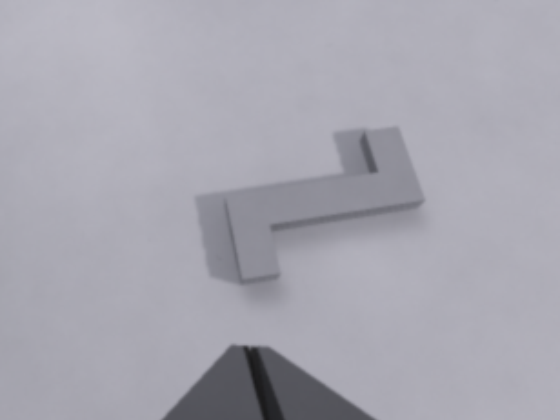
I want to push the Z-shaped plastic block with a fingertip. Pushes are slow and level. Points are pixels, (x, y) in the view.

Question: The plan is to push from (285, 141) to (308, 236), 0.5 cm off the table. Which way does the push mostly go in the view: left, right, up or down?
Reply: down

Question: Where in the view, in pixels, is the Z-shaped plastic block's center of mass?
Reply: (322, 202)

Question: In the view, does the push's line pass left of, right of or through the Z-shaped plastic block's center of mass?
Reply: Left of it

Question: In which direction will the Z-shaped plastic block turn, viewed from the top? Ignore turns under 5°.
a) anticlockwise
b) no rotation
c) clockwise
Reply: a
